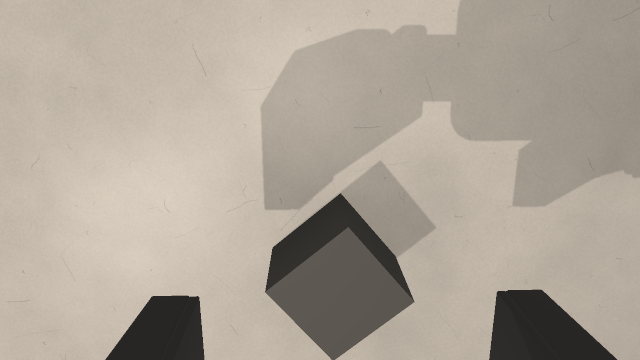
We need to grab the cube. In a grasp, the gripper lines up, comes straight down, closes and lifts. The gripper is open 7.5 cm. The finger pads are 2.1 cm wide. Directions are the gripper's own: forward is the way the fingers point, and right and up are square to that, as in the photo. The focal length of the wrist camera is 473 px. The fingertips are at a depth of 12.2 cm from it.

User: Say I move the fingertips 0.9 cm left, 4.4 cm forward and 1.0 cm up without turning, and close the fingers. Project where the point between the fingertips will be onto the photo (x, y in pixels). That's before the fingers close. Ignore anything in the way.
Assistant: (312, 230)

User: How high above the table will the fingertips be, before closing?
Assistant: 1.7 cm

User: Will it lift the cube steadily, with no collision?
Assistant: No

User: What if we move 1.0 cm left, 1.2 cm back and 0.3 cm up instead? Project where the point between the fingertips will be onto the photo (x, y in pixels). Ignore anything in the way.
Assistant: (309, 346)

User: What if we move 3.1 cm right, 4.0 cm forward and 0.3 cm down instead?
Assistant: (427, 265)

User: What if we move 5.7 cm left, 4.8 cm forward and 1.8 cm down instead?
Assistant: (180, 298)
